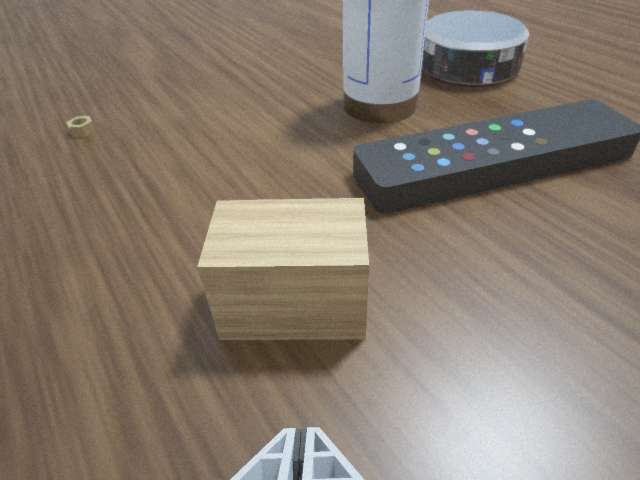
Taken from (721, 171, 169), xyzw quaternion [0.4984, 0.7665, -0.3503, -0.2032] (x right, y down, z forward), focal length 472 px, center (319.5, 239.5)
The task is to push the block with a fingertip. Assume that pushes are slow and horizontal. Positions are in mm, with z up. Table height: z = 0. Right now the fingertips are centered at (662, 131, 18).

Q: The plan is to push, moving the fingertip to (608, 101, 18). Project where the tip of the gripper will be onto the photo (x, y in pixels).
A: (294, 294)

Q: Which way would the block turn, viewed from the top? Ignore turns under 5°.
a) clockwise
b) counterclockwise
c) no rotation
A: c

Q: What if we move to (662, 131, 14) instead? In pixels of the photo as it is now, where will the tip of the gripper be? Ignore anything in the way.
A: (302, 444)

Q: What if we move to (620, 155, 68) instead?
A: (425, 264)

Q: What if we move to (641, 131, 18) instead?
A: (327, 386)

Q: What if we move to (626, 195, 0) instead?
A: (509, 440)

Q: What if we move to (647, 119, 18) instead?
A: (289, 385)

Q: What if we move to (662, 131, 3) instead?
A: (304, 459)
